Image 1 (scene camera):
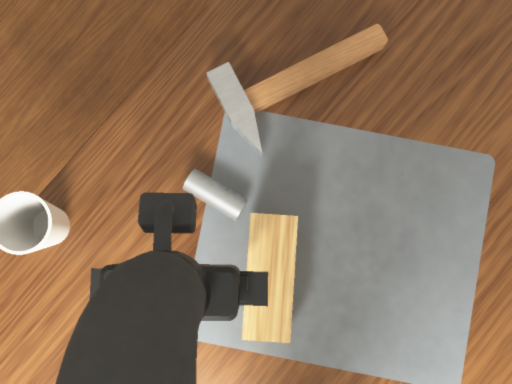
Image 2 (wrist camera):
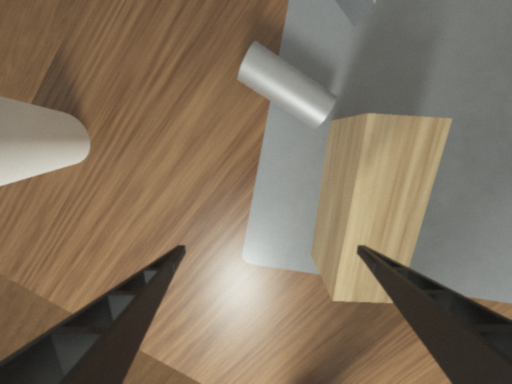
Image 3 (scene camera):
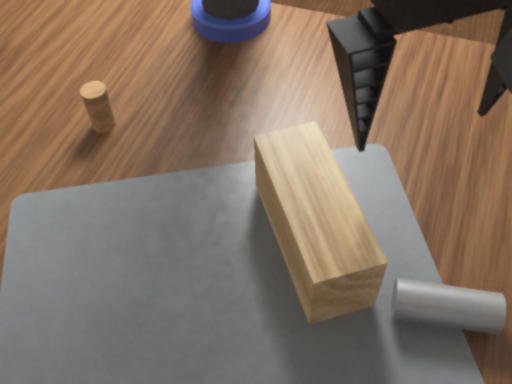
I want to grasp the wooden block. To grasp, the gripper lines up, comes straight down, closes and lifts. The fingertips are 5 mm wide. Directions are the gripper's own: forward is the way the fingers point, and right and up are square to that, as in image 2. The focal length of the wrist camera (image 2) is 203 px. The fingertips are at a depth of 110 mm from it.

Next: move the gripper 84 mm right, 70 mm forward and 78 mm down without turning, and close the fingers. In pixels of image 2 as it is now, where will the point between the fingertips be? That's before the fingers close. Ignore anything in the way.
[348, 281]

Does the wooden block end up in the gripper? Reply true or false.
false
